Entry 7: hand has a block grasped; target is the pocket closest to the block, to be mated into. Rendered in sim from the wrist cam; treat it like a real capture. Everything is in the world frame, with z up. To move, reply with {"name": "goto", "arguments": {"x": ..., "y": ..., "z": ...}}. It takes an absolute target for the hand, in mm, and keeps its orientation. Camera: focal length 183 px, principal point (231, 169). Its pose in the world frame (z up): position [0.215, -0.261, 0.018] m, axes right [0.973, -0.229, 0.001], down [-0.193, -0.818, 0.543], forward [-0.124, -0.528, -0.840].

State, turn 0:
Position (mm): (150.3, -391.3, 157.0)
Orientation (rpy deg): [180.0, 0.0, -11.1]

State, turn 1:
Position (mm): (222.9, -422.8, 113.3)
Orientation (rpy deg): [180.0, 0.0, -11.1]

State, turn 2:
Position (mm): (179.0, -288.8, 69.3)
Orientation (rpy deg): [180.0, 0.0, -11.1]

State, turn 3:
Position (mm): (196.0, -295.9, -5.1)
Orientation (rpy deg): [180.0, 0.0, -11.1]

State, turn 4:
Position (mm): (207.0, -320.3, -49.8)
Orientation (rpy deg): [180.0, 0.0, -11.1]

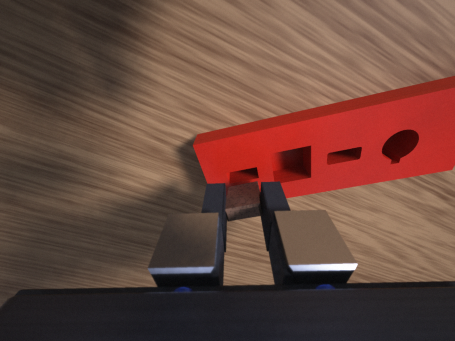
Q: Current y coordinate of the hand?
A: -320.3
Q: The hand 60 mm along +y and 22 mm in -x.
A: {"name": "goto", "arguments": {"x": 185.0, "y": -260.3, "z": -49.8}}
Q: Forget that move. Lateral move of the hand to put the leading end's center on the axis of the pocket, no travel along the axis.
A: {"name": "goto", "arguments": {"x": 207.5, "y": -313.8, "z": -49.8}}
